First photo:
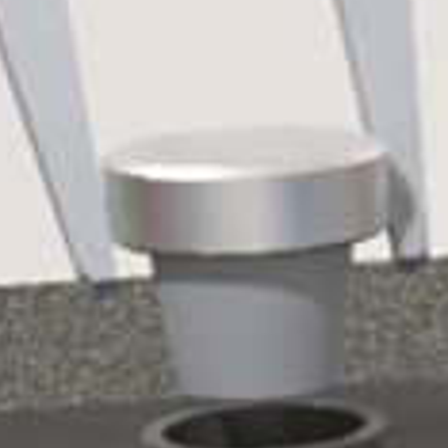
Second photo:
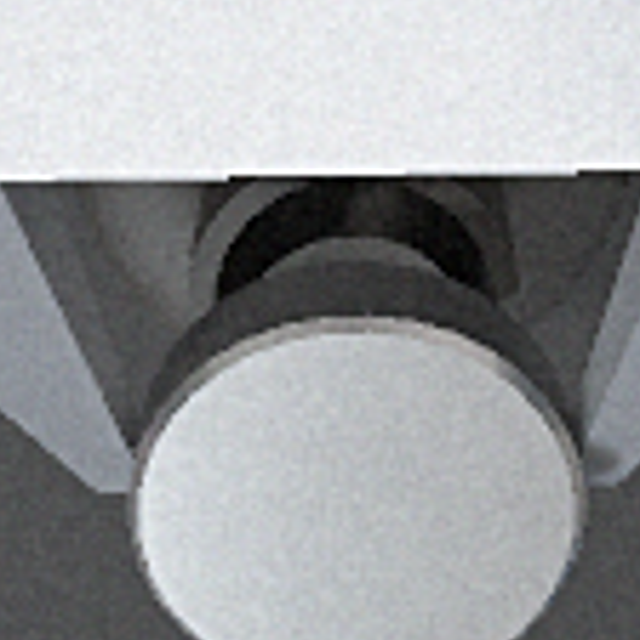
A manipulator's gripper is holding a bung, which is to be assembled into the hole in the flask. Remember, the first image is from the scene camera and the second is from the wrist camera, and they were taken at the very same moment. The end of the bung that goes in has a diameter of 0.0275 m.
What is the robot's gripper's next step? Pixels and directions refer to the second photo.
It's lined up and straight, so guide it straight in.
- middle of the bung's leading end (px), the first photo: (261, 380)
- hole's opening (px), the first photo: (265, 427)
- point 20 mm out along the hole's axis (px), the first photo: (254, 287)
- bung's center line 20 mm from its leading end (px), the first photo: (250, 239)
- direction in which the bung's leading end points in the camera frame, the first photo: [0.02, 0.95, 0.31]
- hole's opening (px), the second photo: (353, 306)
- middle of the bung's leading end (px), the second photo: (354, 340)
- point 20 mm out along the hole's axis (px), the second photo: (355, 404)
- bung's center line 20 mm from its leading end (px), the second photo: (355, 444)
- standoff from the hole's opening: 6.8 mm
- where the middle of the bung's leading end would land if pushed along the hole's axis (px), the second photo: (353, 308)
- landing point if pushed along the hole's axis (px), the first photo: (265, 427)

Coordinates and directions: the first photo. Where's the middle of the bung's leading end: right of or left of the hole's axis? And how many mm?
right, 0.1 mm
